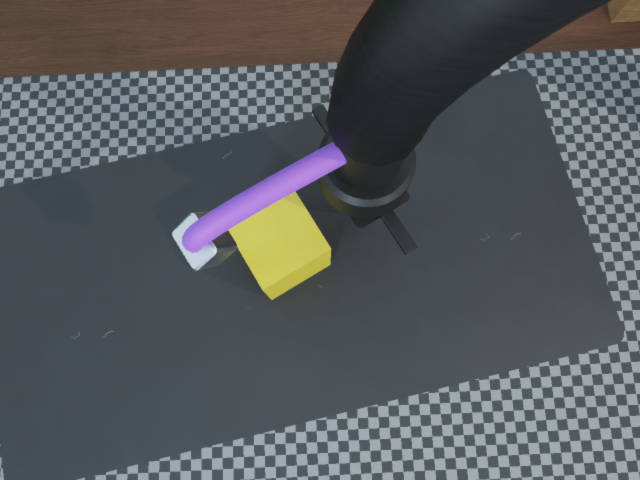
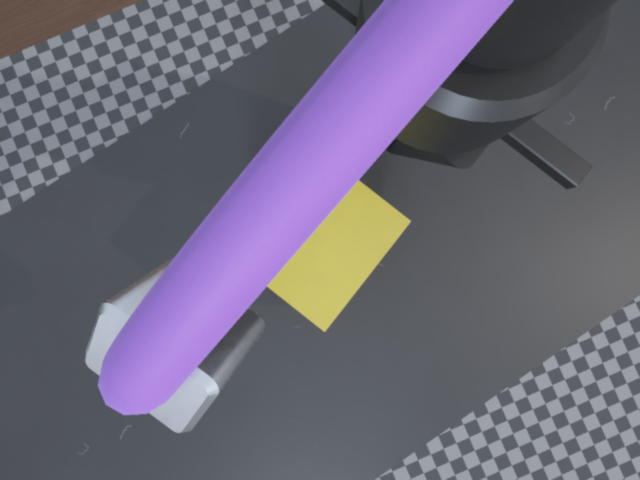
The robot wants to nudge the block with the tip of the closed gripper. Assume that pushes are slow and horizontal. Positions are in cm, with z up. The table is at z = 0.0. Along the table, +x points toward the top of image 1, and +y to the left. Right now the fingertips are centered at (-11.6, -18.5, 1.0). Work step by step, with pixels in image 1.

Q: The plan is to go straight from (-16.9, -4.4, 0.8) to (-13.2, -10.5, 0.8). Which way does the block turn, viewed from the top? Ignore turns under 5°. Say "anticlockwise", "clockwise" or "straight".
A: Center of mass: (280, 245)
Path: (183, 272) to (260, 227)
Looking along the push, its line passes 2.8 cm left of the center of mass.
Pushing on the left turns it clockwise.
Answer: clockwise
